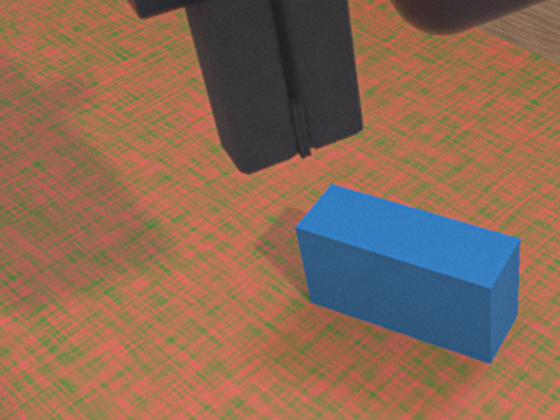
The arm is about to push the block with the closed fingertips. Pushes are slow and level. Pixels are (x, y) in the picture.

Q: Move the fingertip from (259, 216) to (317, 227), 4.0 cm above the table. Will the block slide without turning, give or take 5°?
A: Yes.
